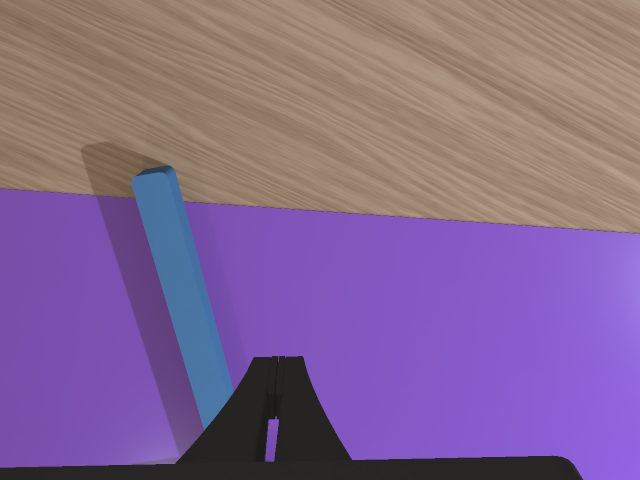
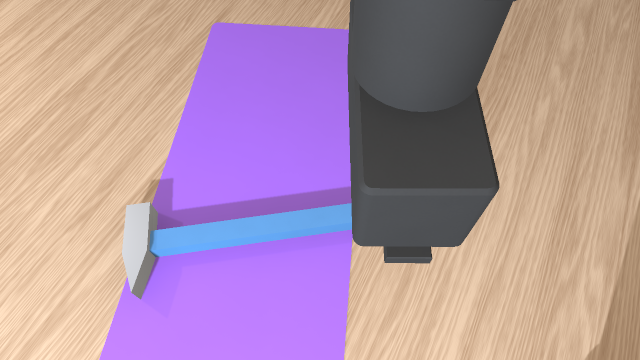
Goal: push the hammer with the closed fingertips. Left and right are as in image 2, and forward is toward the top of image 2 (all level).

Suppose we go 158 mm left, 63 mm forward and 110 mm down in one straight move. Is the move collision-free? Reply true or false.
true
